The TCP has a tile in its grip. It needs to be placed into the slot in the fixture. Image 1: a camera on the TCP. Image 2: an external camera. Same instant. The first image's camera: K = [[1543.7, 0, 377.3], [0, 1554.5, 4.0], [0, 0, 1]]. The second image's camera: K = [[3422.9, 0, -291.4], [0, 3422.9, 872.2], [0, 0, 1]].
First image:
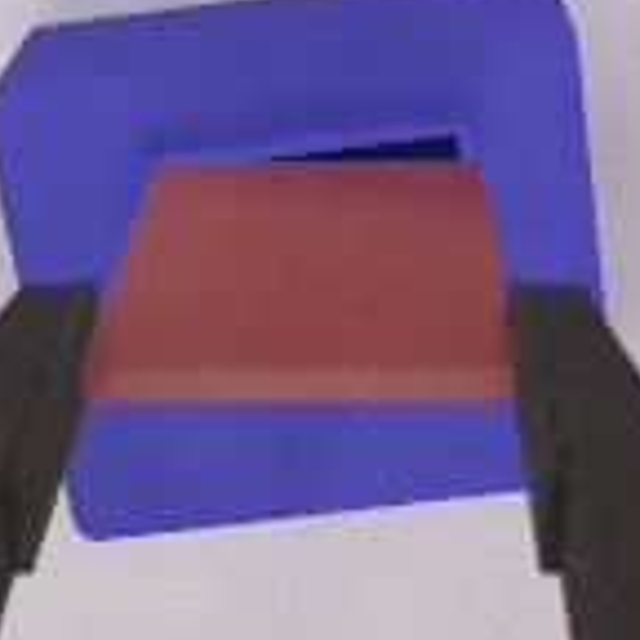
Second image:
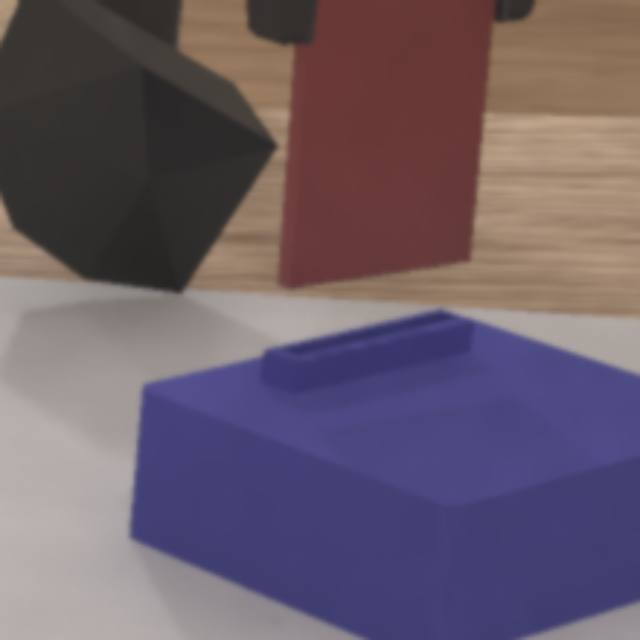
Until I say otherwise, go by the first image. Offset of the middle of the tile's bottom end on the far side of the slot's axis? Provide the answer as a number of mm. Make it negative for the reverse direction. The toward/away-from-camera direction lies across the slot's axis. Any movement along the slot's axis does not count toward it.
-3.3
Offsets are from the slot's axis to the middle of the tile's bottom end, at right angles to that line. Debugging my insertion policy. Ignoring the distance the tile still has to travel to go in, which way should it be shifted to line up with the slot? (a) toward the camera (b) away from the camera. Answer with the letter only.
b
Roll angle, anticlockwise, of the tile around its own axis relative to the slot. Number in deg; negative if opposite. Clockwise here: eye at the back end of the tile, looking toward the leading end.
-8
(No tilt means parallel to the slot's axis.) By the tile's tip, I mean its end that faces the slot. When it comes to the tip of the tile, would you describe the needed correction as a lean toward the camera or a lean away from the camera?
Toward
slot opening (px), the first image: (304, 168)
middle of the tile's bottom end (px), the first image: (319, 174)
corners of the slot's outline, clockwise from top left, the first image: (148, 173), (457, 134), (460, 162), (154, 201)
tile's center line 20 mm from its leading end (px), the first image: (312, 244)
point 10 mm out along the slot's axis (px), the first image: (301, 203)
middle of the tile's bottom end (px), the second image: (375, 273)
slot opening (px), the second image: (371, 333)
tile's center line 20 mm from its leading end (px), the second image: (385, 150)
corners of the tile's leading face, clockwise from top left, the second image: (276, 285), (457, 258), (470, 262), (289, 289)
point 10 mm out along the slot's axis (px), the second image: (378, 273)
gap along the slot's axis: 8.8 mm
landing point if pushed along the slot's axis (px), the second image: (368, 326)
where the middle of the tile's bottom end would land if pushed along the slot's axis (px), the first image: (321, 144)
